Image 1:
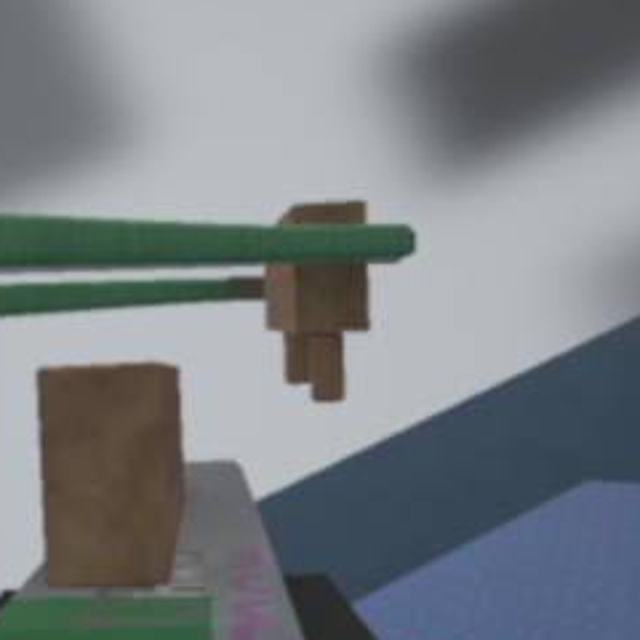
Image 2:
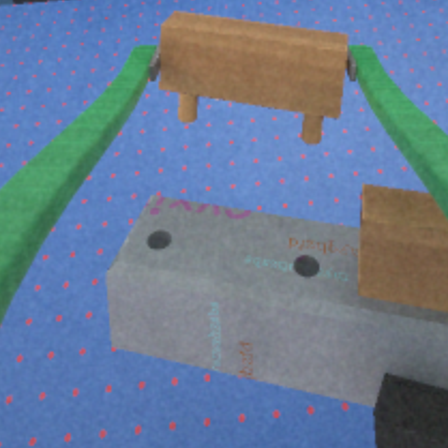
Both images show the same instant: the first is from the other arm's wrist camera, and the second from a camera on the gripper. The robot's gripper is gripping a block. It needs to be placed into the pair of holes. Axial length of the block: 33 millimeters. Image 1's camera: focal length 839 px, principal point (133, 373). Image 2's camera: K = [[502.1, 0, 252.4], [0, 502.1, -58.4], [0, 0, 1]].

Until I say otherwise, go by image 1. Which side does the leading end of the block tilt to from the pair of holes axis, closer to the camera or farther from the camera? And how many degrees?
Farther, 3.8 degrees
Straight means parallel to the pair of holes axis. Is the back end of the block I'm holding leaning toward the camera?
Yes.
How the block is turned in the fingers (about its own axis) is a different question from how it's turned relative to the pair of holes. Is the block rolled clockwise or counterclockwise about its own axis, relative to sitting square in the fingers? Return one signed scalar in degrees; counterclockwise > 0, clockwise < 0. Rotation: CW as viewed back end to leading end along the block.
-10.9
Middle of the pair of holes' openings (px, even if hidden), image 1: (159, 477)
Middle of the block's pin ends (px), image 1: (311, 391)
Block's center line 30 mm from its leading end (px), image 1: (306, 238)
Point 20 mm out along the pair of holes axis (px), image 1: (155, 376)
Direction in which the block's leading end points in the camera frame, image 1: [0.05, 1.00, 0.06]
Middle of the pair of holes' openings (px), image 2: (230, 252)
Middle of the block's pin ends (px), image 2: (247, 129)
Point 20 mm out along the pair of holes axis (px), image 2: (229, 185)
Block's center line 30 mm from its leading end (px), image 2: (254, 39)
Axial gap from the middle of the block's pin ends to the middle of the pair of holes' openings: 15.6 mm
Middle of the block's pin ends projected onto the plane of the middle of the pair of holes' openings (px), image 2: (248, 173)
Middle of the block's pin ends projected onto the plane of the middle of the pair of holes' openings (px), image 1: (315, 470)
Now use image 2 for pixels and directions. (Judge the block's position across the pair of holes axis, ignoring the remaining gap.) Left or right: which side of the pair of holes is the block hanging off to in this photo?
right
